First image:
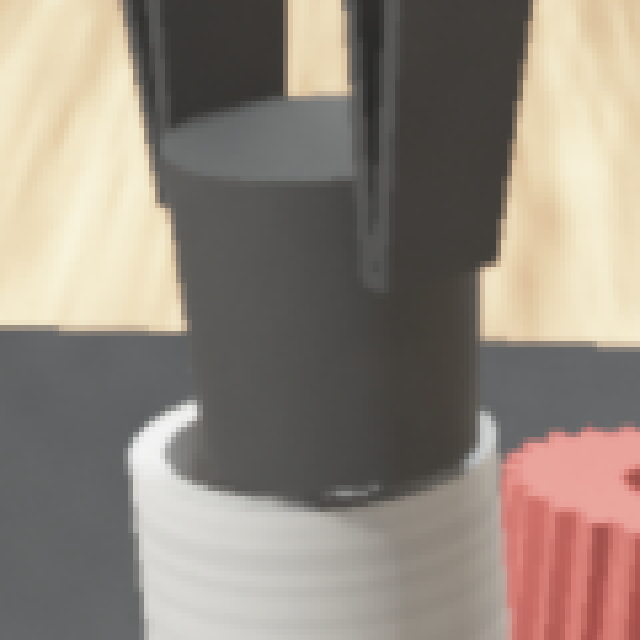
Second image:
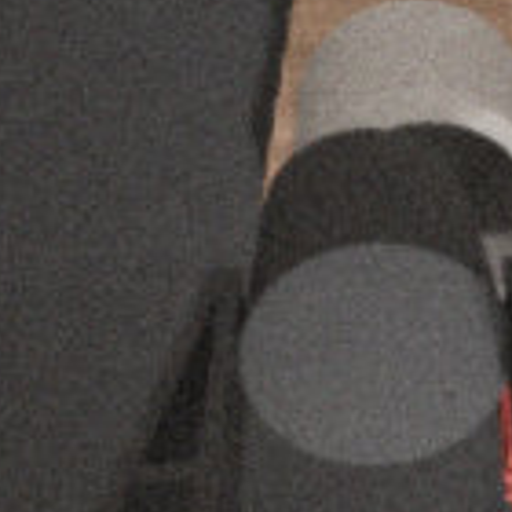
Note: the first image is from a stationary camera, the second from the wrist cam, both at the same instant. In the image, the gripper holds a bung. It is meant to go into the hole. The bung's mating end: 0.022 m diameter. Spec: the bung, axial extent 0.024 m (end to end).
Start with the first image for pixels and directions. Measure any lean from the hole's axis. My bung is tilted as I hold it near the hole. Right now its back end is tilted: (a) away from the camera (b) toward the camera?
a
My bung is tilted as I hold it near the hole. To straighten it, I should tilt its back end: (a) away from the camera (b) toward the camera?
b
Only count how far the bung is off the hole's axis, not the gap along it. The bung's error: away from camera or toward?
Toward the camera.
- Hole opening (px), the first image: [312, 443]
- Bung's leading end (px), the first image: [341, 444]
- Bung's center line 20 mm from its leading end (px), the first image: [322, 186]
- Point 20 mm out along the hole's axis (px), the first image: [292, 192]
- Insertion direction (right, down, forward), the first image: [0.11, 0.95, 0.28]
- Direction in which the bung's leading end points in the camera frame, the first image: [0.10, 0.96, 0.25]
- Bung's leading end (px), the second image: [365, 220]
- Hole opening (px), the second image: [426, 222]
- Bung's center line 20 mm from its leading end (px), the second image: [375, 334]
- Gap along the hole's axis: 2 mm
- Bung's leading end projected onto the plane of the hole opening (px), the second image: [364, 209]
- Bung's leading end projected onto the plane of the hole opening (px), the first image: [343, 470]
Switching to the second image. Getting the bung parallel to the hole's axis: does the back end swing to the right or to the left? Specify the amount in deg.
Left, 1°
